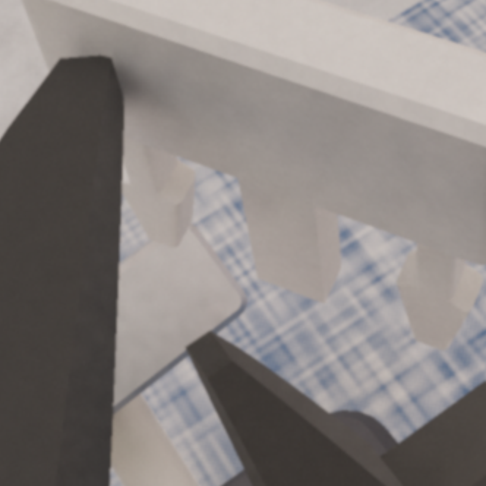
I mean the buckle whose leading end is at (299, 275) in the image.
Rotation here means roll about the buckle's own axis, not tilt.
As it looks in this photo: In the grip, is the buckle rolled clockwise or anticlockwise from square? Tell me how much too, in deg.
clockwise, 27°
